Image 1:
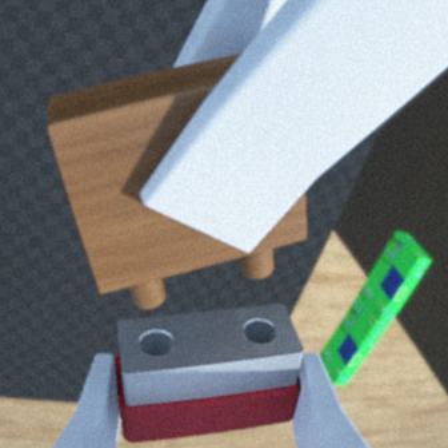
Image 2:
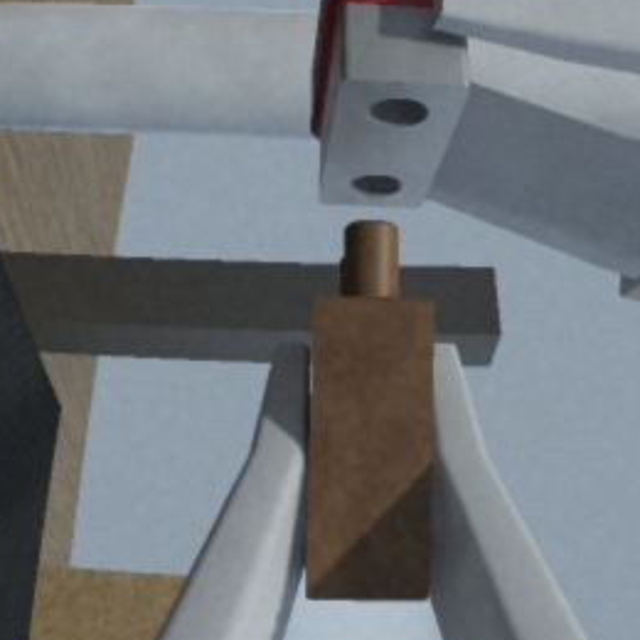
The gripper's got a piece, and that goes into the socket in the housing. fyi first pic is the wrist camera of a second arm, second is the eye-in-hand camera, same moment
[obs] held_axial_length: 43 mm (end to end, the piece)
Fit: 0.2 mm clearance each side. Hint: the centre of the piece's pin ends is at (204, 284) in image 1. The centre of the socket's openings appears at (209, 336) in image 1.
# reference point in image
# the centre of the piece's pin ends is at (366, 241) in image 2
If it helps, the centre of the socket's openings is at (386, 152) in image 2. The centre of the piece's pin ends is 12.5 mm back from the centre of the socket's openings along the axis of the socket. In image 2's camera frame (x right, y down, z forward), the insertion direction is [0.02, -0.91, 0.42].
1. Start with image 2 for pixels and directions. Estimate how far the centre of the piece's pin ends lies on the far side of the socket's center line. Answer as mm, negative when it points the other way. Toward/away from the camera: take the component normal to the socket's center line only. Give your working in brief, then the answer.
Image 2: leading end at (366, 241), socket at (386, 152)
Image 1: leading end at (204, 284), socket at (209, 336)
Let g be the gap along the axis, d the offset away from image 2's camera, and s the offset to the right in image 2
s ≈ -2.6 mm
In image 2 it looks 11.5 mm out along the axis: 0.9 g + 0.43 d = 11.5
In image 1 it looks -1.6 mm across the axis (right is positive): -0.94 d + 0.35 s = -1.6
Solving: g = 12.4 mm, d = 0.7 mm
=> 0.7

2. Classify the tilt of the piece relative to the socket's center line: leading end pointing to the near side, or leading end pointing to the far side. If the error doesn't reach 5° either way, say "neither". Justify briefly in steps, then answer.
If it were straight, the piece would be seen about 70° from end-on
It's seen about 79° from end-on
Its back end leans 79 - 70 = 9° to the far side, so its leading end points to the near side
=> near side

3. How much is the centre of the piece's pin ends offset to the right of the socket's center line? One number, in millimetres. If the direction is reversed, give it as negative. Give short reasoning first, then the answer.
Leading end at (366, 241), socket at (386, 152)
Gap along the axis ≈ 12.5 mm
Pushed straight in, it lands at (366, 154)
Its miss has a component of 19.3 px left
Scale that way ≈ 7.44 px/mm
Offset = 19.3 / 7.44 = 2.6 mm
=> -2.6

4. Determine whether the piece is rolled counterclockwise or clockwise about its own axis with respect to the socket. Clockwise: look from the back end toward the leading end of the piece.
counterclockwise

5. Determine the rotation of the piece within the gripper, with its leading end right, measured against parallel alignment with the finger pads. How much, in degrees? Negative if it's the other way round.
1
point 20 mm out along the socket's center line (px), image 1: (213, 262)
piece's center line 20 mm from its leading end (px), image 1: (189, 201)
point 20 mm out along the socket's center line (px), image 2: (387, 295)
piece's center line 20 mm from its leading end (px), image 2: (363, 397)
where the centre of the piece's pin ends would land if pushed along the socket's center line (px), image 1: (202, 329)

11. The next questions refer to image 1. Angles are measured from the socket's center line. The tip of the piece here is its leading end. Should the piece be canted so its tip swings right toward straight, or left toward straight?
Left
